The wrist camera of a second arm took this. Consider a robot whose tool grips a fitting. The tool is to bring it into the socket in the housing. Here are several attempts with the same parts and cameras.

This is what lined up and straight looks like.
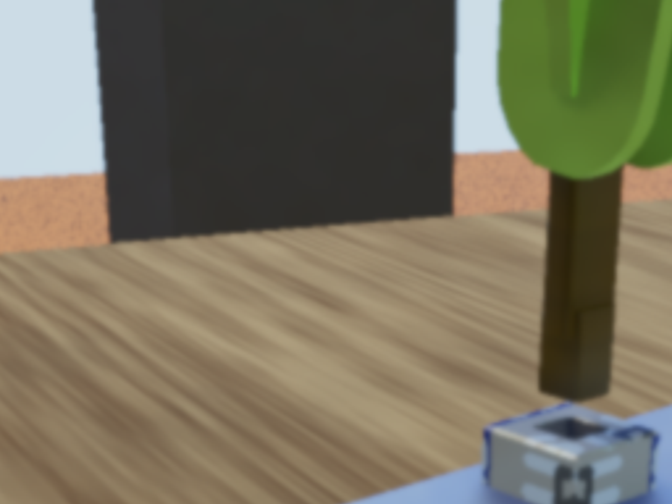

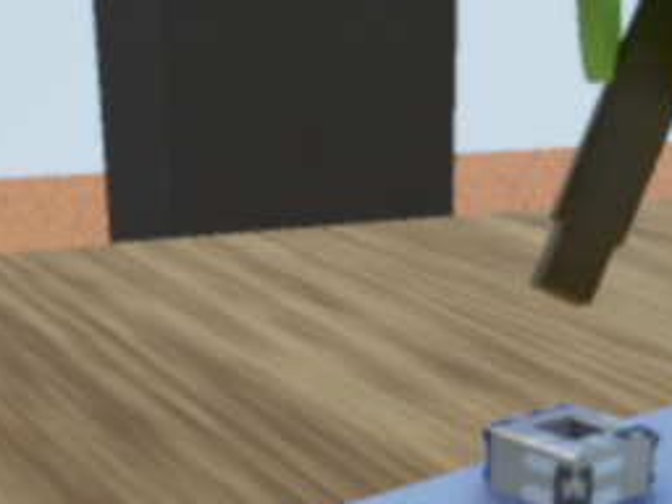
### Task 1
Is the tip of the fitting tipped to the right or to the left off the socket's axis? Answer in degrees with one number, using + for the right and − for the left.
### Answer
-19
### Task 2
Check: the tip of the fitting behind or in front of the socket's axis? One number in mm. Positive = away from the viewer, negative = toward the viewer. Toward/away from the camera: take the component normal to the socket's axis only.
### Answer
-2.1
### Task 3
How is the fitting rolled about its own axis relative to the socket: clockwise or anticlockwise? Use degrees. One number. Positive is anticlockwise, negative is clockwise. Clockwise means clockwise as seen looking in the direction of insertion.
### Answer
-35
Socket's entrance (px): [571, 427]
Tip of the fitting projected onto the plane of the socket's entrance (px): [551, 432]
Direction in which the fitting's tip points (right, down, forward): [-0.38, 0.92, 0.05]

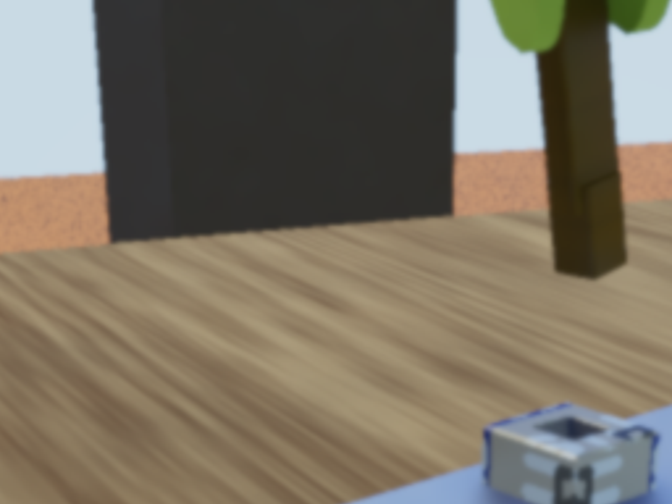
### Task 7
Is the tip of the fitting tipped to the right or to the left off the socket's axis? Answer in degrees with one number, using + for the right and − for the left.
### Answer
8
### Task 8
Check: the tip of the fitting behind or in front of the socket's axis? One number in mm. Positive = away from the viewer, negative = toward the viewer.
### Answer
3.1
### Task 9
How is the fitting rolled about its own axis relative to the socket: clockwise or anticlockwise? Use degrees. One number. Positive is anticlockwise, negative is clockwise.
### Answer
2
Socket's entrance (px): [571, 427]
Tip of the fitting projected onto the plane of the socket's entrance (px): [581, 419]
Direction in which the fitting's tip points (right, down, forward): [0.11, 0.86, 0.51]

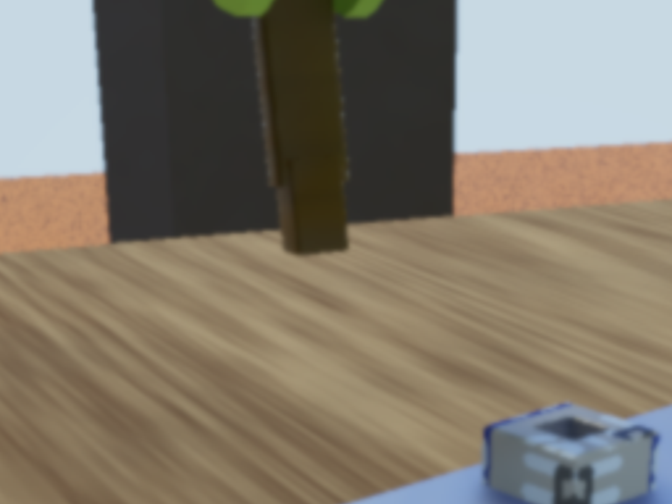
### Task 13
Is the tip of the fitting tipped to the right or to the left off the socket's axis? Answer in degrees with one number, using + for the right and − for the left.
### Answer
5
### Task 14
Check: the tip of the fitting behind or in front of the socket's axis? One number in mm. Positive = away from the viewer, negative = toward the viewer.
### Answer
6.3
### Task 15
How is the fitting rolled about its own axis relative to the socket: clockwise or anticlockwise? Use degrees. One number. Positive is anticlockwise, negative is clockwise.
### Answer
-20
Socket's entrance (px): [571, 427]
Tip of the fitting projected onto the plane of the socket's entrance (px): [318, 404]
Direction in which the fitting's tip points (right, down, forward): [0.06, 0.94, 0.33]

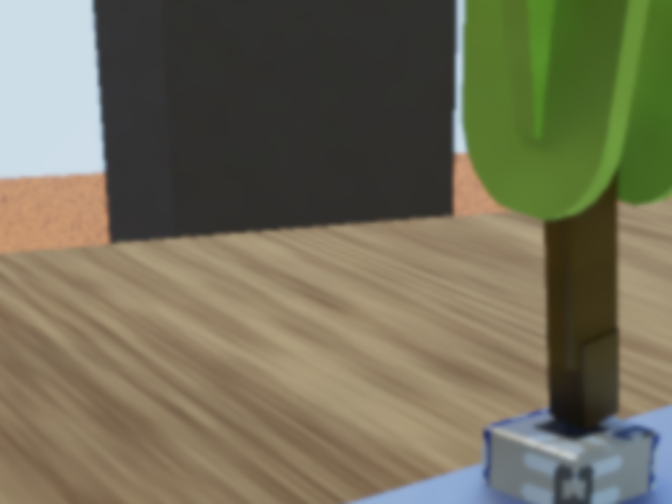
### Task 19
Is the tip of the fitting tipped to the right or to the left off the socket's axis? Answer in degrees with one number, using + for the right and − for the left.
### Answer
4
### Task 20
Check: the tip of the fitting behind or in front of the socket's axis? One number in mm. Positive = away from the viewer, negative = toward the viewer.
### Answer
3.1
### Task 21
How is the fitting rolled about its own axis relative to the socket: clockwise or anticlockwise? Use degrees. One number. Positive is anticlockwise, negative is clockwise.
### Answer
0
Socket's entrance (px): [571, 427]
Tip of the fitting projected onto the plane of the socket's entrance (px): [583, 420]
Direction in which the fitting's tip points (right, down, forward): [0.05, 0.85, 0.52]

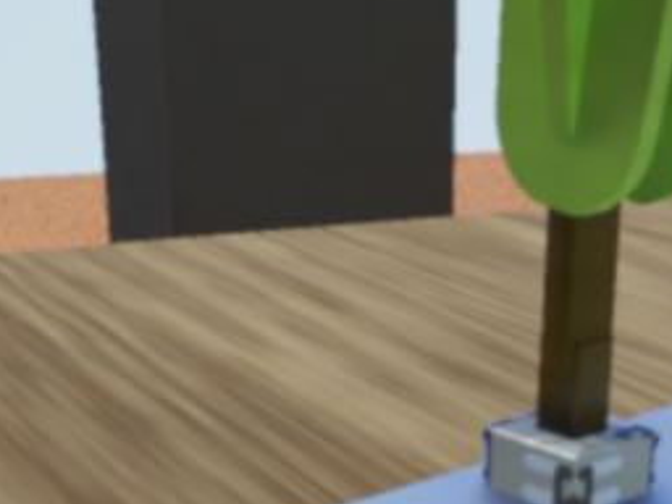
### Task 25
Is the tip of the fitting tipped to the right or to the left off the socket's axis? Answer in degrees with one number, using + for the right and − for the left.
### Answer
0
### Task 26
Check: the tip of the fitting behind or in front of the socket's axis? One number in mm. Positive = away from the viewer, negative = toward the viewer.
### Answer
0.0
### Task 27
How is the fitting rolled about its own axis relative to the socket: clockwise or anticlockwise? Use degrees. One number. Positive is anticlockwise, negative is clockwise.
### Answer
0
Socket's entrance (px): [571, 427]
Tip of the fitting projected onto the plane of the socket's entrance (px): [571, 427]
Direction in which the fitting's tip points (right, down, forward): [-0.03, 0.92, 0.40]

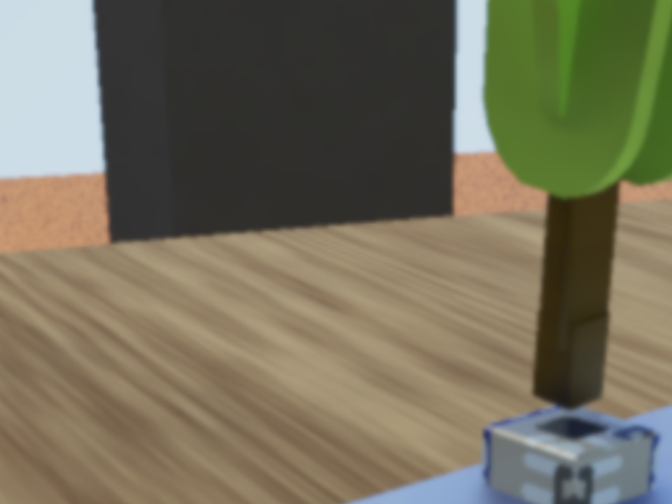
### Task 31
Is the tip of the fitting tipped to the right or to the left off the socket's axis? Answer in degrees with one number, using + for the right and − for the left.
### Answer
-1
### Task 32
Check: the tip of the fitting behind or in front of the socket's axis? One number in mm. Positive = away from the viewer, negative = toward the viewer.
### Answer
3.4
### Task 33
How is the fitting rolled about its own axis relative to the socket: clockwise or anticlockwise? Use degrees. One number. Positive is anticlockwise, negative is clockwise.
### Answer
2
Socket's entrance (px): [571, 427]
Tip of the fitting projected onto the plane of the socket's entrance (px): [565, 418]
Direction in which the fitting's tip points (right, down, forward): [-0.05, 0.86, 0.50]

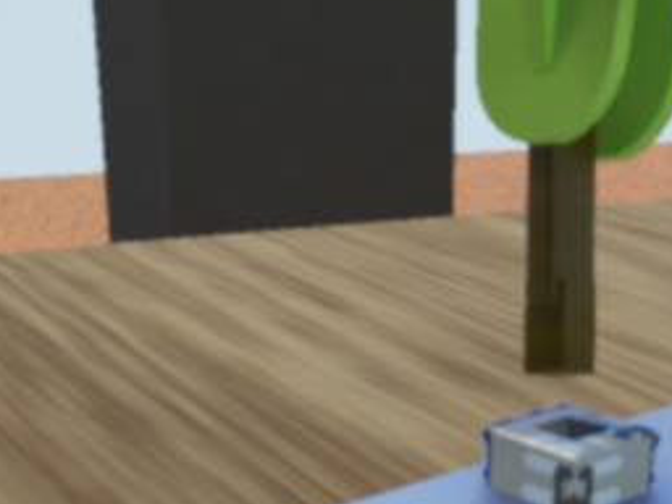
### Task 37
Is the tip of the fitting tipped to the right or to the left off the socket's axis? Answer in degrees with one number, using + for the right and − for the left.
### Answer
3
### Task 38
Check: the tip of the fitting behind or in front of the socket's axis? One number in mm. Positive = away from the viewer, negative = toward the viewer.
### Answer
3.1
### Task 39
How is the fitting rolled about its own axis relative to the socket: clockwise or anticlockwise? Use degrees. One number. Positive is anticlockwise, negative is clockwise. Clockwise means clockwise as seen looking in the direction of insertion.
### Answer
3
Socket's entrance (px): [571, 427]
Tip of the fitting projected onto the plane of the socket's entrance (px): [556, 418]
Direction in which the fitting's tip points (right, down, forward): [-0.01, 1.00, 0.04]
